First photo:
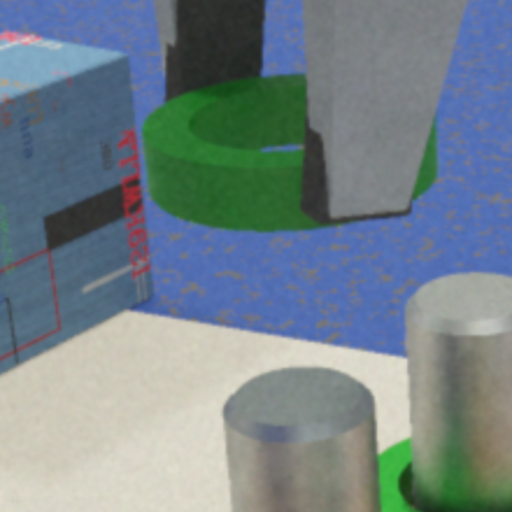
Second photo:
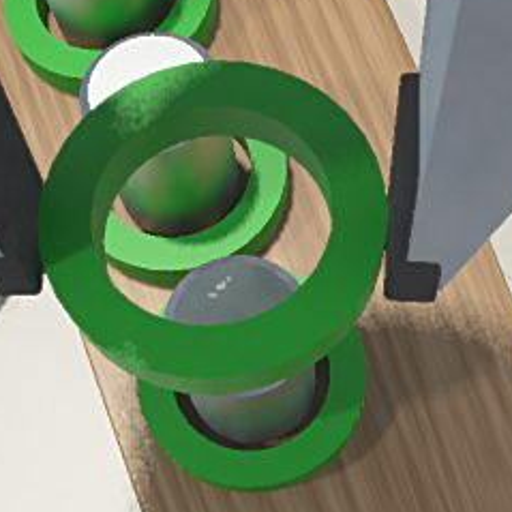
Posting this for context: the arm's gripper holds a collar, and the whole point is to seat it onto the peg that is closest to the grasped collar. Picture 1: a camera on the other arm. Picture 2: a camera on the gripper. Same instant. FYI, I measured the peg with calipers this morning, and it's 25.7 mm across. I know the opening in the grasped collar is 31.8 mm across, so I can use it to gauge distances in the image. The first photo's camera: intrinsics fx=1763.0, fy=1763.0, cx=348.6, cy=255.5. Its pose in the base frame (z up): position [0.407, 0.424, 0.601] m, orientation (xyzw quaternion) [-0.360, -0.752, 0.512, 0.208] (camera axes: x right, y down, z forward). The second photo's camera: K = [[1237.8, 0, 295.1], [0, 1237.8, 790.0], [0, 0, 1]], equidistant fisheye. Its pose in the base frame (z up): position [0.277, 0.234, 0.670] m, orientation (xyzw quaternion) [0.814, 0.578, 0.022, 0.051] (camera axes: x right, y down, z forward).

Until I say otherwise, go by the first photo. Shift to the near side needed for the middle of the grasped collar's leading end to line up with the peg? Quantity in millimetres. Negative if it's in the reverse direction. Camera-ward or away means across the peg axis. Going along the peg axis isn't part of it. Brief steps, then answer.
The first photo: lower end at x=293, y=178, peg at x=298, y=395
The second photo: lower end at x=217, y=237, peg at x=236, y=322
Let g be the gap along the axis, d the offset away from the first photo's camera, and s the offset to the right in the first photo
s ≈ 1.8 mm
In the first photo it looks 34.5 mm out along the axis: 0.89 g + 0.46 d = 34.5
In the second photo it looks 0.5 mm across the axis (right is positive): -0.76 d + 0.65 s = 0.5
Solving: g = 38.3 mm, d = 0.9 mm
=> 0.9

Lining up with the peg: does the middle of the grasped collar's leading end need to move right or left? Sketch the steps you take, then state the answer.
Lower end at x=293, y=178, peg at x=298, y=395
Gap along the axis ≈ 38.3 mm
Pushed straight on, it lands at x=308, y=391
Its miss has a component of 11.0 px right
Scale that way ≈ 5.97 px/mm
Offset = 11.0 / 5.97 = 1.8 mm
=> Left

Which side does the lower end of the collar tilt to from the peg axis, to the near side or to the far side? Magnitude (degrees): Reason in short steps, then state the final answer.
If it were straight, the collar would be seen about 70° from end-on
It's seen about 70° from end-on
Its tail end leans 70 - 70 = 0°
=> 0°

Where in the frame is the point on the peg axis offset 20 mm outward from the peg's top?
x=289, y=286

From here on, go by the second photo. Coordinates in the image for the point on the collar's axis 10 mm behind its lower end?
x=210, y=212

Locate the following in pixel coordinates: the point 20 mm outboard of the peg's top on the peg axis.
x=227, y=288

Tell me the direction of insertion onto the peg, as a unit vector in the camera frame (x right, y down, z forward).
[0.02, -0.11, 0.99]

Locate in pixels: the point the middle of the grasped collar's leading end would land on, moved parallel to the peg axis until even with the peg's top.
x=236, y=310
